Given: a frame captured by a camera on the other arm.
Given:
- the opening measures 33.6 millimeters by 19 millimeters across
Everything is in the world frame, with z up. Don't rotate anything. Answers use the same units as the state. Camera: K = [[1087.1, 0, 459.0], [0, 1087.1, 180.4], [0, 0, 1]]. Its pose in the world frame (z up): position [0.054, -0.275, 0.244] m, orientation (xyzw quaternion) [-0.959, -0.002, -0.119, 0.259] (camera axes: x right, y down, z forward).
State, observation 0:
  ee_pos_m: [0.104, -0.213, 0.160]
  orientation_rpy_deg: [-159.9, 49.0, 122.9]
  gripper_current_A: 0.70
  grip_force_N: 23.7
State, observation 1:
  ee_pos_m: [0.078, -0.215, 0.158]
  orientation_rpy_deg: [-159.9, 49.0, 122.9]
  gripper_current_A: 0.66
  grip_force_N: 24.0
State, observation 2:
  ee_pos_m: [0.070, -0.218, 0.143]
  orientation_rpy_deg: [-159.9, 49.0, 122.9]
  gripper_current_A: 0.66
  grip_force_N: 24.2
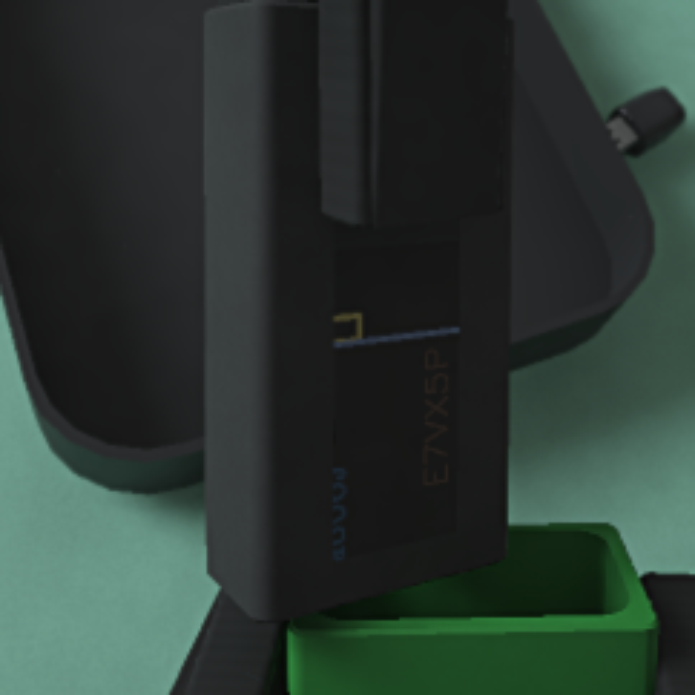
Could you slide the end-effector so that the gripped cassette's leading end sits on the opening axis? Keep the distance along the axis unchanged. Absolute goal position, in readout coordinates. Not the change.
[0.082, -0.218, 0.144]

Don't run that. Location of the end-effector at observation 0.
[0.104, -0.213, 0.160]

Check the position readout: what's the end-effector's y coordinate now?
-0.218

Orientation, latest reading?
[-159.9, 49.0, 122.9]
